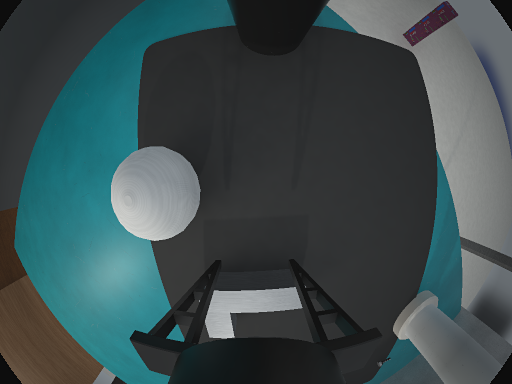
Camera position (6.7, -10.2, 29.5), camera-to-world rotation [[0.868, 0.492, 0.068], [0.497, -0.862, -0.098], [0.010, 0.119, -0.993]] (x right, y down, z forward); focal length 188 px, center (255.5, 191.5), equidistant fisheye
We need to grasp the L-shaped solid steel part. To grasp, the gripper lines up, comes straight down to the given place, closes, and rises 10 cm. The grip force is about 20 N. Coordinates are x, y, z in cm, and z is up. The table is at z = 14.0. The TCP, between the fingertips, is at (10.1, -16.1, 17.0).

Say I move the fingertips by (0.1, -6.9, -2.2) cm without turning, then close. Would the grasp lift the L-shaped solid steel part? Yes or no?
Yes

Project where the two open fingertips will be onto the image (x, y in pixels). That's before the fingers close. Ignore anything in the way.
(197, 301) and (246, 304)

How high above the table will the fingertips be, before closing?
0.8 cm
